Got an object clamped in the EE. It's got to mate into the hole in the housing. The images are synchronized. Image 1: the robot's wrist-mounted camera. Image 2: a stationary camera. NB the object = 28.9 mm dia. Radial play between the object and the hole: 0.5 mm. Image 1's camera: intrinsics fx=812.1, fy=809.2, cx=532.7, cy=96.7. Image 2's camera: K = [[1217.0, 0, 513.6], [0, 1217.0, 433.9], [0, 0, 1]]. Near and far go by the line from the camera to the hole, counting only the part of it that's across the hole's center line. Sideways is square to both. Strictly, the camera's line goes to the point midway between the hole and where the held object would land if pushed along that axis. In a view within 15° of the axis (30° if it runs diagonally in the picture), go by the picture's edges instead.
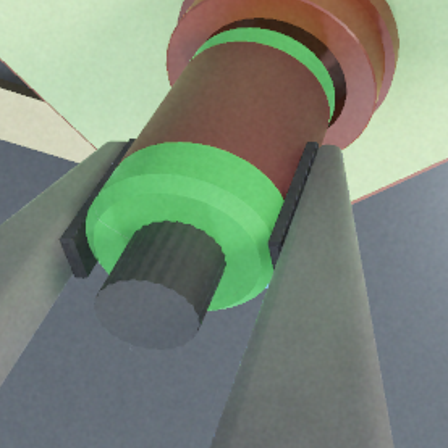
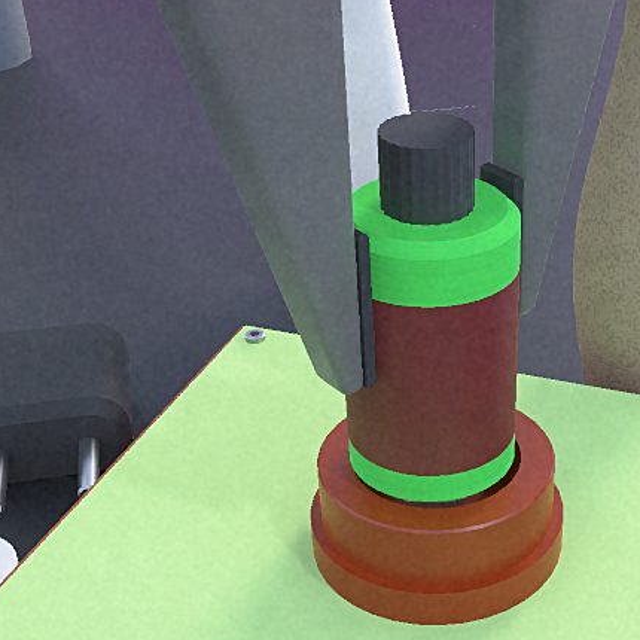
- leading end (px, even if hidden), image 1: (265, 85)
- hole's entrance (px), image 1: (272, 83)
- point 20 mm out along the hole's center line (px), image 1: (242, 141)
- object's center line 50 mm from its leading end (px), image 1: (174, 261)
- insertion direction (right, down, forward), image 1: [0.00, -0.55, 0.84]
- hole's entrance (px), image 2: (436, 455)
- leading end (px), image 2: (432, 459)
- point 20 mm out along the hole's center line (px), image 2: (435, 359)
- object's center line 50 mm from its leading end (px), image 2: (427, 196)
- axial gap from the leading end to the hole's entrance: 0.1 mm
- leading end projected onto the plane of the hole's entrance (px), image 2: (432, 459)
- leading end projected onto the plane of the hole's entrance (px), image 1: (265, 85)
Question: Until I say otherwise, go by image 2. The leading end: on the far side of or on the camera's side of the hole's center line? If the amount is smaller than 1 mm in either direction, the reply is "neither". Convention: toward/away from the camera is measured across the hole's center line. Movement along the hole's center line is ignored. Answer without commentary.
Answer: camera's side
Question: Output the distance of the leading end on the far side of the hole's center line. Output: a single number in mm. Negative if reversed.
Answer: -1.3
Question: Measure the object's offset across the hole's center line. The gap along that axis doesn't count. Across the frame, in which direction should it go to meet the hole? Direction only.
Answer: right
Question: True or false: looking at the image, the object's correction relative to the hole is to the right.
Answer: True
